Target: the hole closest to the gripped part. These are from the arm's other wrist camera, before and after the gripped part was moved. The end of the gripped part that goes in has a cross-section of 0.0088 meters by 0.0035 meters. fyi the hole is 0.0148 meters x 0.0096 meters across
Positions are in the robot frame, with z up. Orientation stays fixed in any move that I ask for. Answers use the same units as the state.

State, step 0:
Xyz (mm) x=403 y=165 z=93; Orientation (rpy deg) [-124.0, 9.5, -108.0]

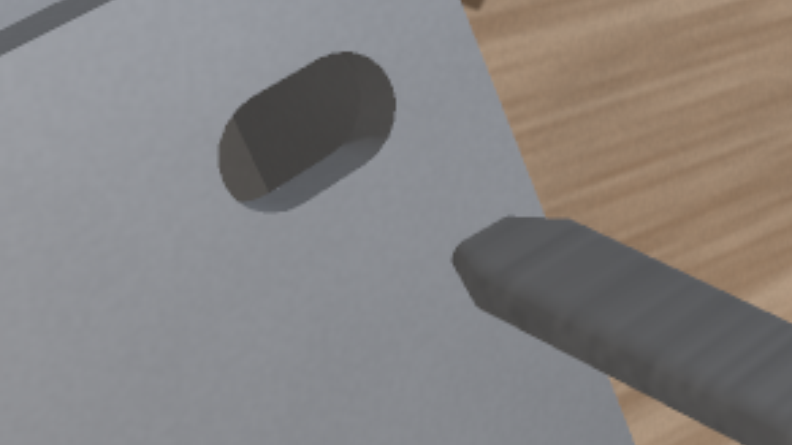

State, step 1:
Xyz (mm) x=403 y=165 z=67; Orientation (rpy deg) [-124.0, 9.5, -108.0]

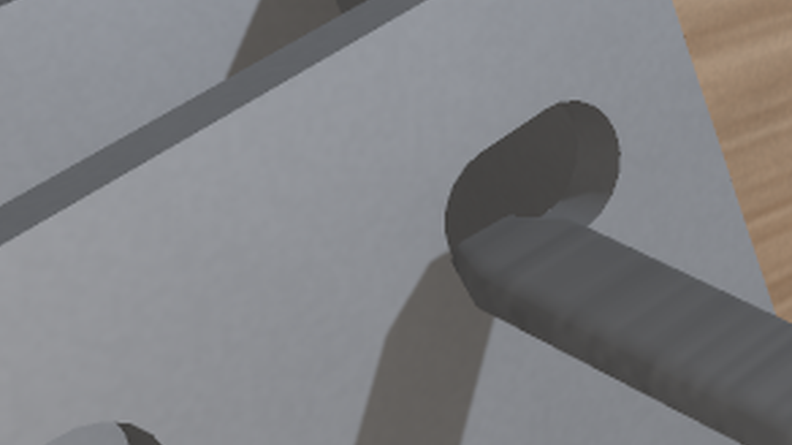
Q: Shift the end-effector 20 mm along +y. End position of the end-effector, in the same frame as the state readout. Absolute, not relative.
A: x=403 y=185 z=67

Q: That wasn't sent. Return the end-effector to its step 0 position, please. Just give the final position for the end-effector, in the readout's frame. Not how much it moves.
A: x=403 y=165 z=93

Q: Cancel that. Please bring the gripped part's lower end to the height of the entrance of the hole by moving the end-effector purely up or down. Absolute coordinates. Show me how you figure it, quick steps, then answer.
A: Now at x=403 y=165 z=67
Move by x=0 y=0 z=-2
x: 403 + 0 = 403
y: 165 + 0 = 165
z: 67 - 2 = 65
Answer: x=403 y=165 z=65
